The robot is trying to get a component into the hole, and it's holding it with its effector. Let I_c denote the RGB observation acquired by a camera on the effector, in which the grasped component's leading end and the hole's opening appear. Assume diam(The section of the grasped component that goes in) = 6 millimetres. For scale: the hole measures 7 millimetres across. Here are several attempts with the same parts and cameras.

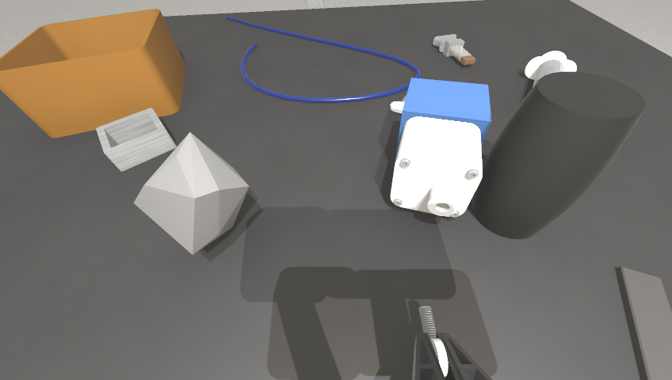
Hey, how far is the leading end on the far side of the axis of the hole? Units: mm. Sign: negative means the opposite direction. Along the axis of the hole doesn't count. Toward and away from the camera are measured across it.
12
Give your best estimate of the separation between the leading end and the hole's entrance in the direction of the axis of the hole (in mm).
53 mm

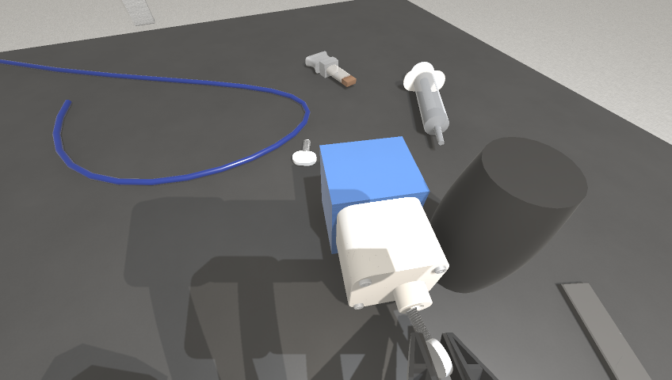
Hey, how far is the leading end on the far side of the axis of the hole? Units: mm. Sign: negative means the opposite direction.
-3
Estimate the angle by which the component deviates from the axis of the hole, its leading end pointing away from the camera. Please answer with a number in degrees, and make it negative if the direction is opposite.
-7
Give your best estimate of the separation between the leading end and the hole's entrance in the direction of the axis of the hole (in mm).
1 mm

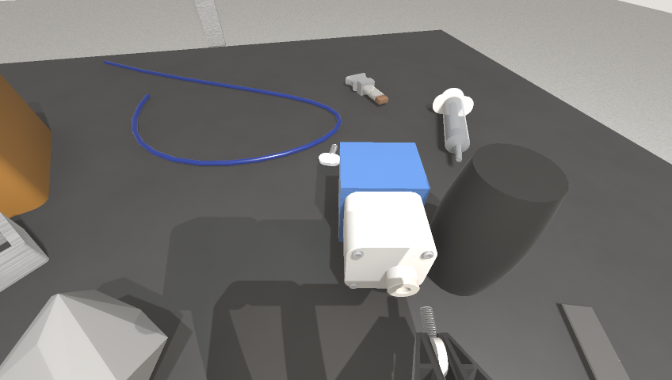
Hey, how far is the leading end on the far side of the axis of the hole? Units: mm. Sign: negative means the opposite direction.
-3
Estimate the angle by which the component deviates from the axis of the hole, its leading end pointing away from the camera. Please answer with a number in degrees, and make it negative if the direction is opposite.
1
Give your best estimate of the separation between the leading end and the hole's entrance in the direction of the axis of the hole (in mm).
11 mm

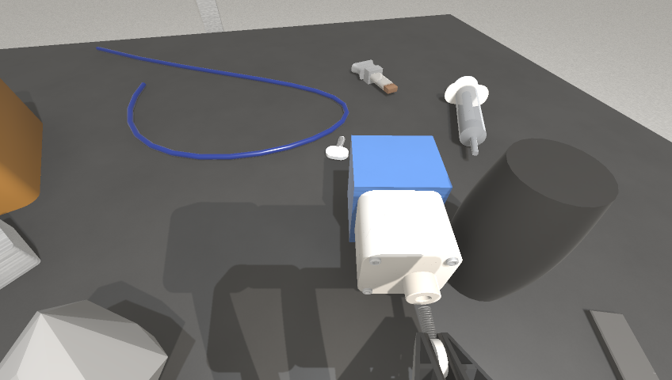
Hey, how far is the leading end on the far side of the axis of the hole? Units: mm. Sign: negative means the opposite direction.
2
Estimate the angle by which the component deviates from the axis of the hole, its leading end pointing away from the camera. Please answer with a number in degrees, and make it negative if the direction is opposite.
-2
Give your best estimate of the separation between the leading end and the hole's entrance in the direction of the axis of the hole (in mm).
4 mm

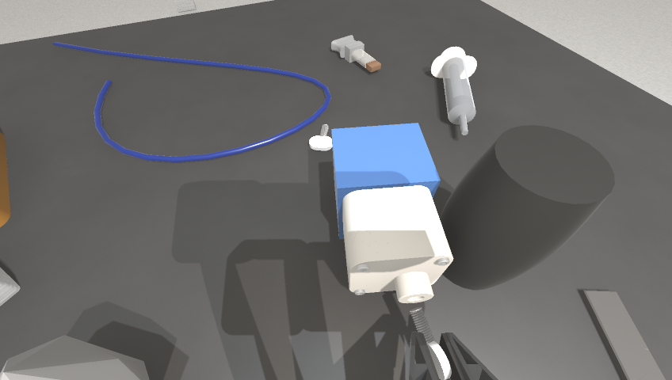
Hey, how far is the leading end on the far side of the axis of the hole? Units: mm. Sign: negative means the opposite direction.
0
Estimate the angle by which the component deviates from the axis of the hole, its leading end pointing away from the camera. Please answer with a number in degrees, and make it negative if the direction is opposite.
-19
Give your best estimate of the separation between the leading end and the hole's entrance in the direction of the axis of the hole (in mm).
4 mm

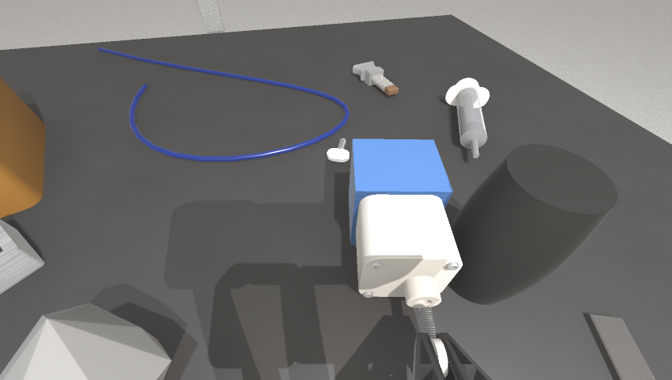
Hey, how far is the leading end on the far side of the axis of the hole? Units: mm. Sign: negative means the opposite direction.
0
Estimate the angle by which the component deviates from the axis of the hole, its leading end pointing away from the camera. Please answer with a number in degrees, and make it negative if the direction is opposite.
0
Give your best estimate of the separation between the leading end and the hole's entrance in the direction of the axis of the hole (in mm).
2 mm

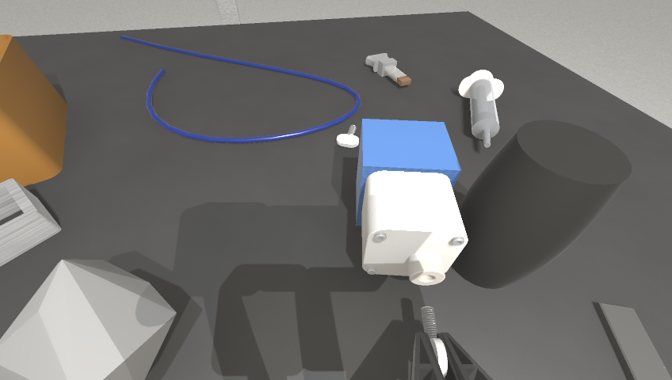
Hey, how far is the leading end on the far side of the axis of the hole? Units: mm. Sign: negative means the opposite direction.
8
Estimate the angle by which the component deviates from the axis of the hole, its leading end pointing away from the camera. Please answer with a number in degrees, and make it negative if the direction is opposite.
0
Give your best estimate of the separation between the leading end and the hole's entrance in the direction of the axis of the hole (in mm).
11 mm

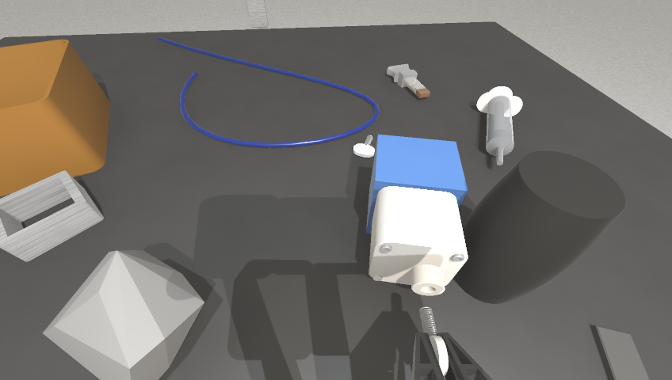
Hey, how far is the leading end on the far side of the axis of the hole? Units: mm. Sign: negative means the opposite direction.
-4
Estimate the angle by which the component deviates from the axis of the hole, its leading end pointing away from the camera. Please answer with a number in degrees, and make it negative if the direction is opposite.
7
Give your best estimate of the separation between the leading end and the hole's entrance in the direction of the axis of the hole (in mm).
11 mm
